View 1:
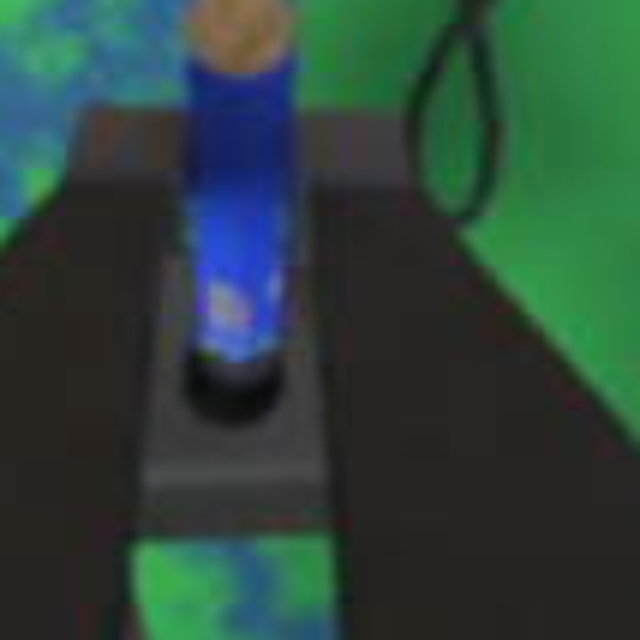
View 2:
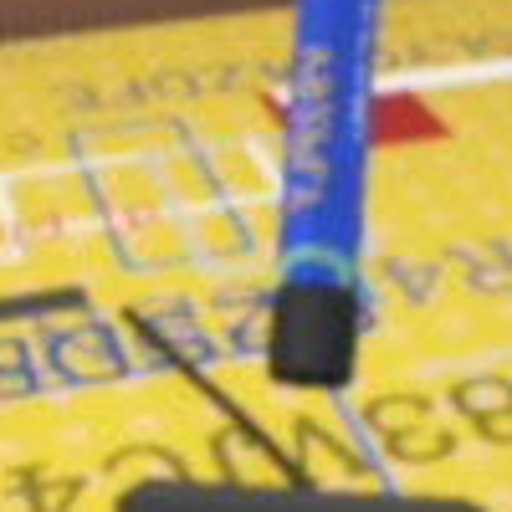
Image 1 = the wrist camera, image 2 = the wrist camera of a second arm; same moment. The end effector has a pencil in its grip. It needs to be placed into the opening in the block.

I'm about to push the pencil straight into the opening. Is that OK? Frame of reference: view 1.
Yes. It's lined up and straight, so guide it straight in.
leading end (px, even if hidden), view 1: [237, 347]
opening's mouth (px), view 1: [233, 375]
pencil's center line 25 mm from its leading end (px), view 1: [237, 286]
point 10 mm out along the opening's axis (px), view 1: [233, 354]
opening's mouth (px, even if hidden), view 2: [296, 490]
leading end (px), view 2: [309, 386]
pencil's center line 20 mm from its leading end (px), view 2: [322, 209]
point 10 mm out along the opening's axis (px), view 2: [303, 400]
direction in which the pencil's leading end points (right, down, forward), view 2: [-0.06, 0.98, -0.19]
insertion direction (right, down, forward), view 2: [-0.06, 0.98, -0.19]
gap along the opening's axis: 11.6 mm
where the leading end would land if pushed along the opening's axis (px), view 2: [302, 490]
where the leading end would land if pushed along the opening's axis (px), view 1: [237, 371]
